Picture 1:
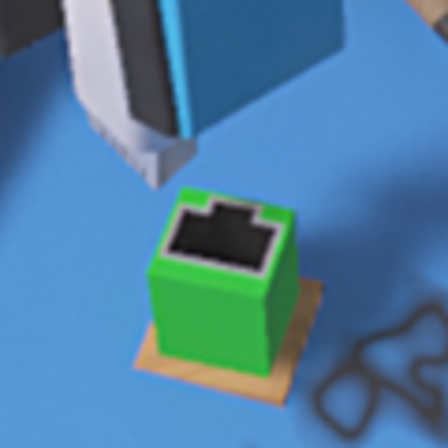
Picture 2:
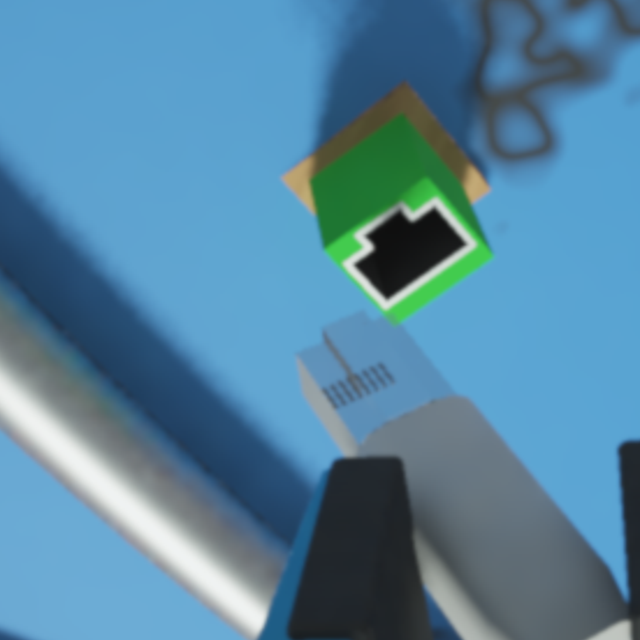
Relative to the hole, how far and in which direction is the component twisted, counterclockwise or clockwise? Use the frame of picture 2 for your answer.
It's twisted 29° clockwise.
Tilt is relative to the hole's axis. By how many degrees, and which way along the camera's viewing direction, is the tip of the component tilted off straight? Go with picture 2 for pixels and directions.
13° toward the camera
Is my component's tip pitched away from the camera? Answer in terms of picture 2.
No.
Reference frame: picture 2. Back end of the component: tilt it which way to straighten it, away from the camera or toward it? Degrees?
Toward the camera, 13°
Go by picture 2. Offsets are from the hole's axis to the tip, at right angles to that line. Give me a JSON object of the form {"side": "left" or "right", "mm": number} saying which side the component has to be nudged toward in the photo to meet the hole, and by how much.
{"side": "right", "mm": 9.8}
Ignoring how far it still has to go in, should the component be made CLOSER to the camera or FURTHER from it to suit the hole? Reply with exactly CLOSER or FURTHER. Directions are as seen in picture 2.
CLOSER
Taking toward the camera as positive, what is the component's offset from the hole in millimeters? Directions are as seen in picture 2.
-1.6 mm
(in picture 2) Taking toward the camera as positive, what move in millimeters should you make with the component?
1.6 mm
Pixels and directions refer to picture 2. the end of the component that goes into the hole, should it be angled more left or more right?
right
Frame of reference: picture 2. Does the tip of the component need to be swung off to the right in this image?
Yes.
